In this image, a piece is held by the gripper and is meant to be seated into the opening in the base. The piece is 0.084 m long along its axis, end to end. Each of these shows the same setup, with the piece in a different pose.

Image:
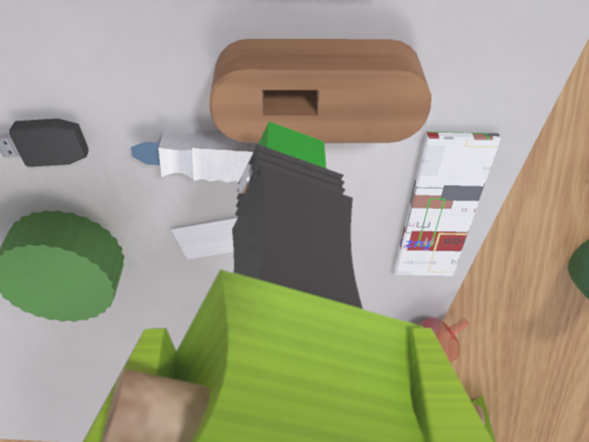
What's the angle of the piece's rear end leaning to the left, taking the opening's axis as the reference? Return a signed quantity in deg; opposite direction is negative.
0
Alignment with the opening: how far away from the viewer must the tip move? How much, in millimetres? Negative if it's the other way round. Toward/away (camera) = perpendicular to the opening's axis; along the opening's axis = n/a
0
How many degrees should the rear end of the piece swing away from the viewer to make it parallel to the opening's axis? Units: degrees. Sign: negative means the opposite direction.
0
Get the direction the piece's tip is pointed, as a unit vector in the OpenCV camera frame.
[-0.01, -0.69, 0.72]

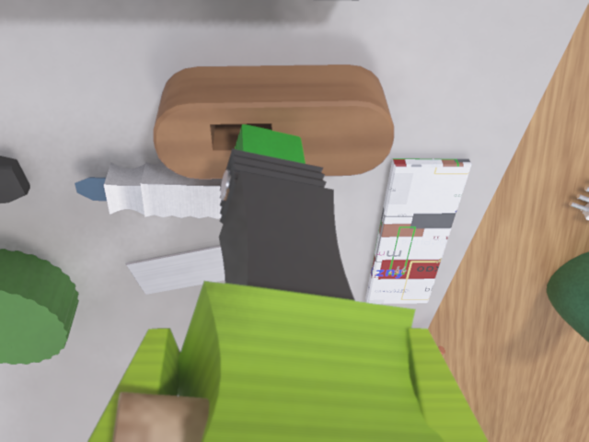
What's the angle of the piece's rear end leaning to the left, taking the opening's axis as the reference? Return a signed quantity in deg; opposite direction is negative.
-3
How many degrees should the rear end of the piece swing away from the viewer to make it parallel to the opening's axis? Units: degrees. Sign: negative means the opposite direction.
0
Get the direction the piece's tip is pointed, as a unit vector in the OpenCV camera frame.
[-0.10, -0.69, 0.72]

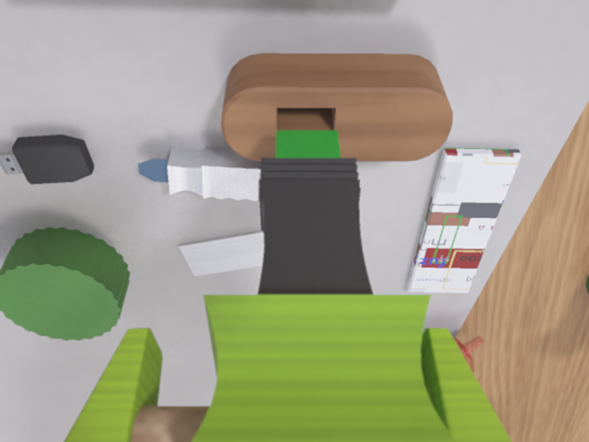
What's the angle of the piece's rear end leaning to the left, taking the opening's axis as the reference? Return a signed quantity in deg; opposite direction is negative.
0
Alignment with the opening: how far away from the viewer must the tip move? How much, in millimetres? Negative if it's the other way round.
0
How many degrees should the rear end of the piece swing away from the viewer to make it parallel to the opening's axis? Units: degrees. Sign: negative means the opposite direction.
0
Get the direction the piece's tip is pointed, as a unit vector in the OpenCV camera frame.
[-0.01, -0.69, 0.72]

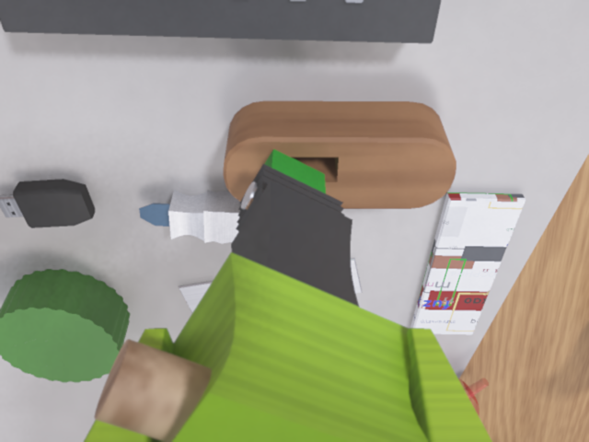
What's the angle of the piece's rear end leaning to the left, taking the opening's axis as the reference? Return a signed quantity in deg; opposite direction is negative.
0
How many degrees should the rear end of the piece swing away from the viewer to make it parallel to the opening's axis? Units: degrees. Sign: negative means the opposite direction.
+6
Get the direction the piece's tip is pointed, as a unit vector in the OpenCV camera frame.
[0.01, -0.58, 0.82]

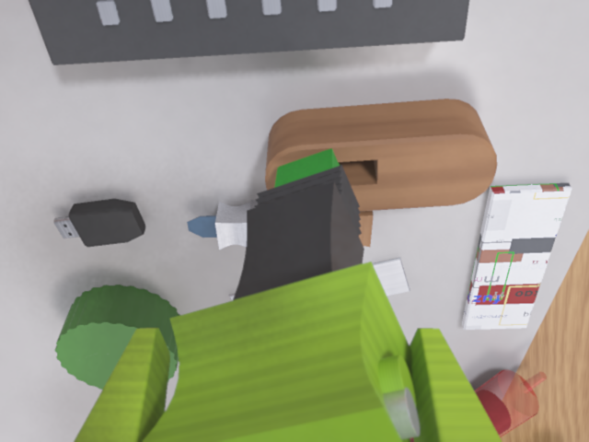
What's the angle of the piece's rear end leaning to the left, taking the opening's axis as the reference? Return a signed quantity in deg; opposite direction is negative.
+2
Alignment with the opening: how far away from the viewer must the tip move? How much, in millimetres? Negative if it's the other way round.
+4
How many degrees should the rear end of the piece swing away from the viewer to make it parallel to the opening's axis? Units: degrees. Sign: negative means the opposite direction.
+5
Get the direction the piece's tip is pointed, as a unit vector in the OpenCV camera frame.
[0.05, -0.59, 0.81]

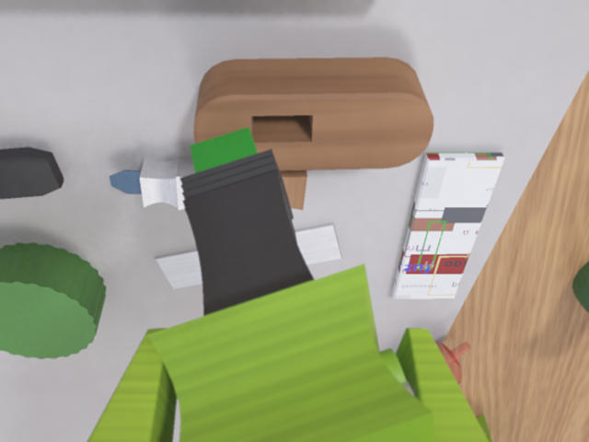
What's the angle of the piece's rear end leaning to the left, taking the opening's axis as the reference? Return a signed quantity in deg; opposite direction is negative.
-12
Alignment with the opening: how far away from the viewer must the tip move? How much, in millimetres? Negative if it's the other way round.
-3
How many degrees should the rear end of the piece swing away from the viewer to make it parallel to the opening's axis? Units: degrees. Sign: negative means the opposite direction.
+1
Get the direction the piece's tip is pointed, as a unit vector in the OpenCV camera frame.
[-0.24, -0.67, 0.71]

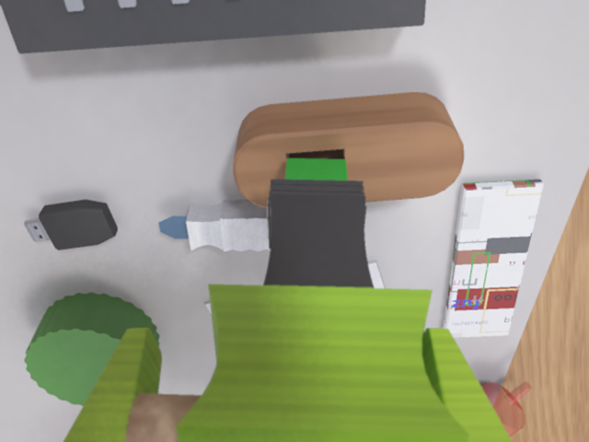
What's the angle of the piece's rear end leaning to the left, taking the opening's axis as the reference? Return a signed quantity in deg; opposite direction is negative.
+1
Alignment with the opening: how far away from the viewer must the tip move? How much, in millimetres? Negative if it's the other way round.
0
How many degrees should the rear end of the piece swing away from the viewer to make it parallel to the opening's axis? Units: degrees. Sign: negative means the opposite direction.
+1
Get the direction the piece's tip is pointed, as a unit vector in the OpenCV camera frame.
[0.03, -0.58, 0.81]

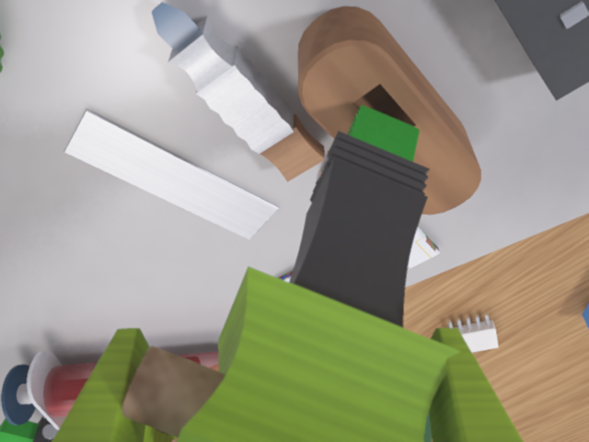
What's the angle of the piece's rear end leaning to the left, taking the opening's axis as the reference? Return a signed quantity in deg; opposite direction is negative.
+17
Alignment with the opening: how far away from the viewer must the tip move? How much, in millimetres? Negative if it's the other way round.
-2
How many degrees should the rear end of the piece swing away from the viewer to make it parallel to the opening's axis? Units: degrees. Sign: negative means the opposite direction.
-1
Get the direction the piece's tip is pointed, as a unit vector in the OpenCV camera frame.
[0.27, -0.73, 0.63]
